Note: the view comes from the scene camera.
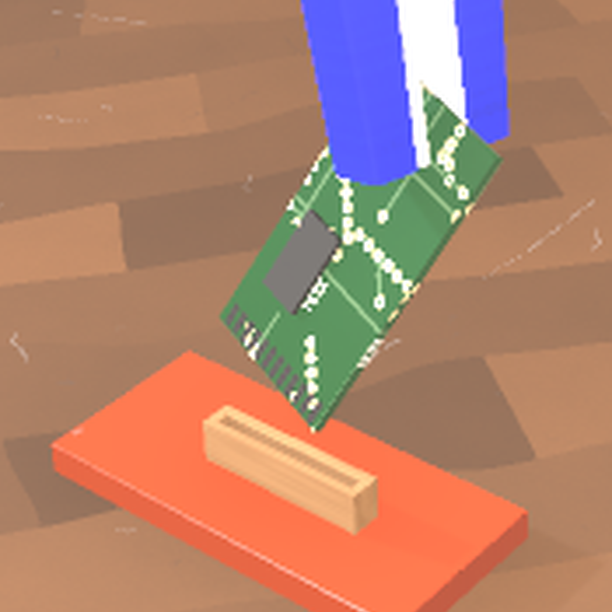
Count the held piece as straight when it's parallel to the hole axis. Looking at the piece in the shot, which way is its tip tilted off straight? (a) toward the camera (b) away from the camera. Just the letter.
a
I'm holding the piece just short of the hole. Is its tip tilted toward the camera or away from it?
Toward the camera.
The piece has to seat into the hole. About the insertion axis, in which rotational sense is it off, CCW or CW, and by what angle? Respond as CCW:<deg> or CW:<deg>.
CW:13
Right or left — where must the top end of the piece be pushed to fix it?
It must be pushed to the left.
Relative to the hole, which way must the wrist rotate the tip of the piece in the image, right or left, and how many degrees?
Right, 33 degrees
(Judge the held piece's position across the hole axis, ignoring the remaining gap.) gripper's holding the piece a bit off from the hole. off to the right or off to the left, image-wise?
to the left
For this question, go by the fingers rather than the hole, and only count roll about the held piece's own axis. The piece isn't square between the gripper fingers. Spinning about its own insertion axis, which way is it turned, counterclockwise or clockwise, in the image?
clockwise
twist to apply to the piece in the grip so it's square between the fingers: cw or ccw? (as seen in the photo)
ccw
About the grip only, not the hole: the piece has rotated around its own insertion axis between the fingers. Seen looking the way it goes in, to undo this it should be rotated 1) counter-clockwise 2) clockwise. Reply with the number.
1
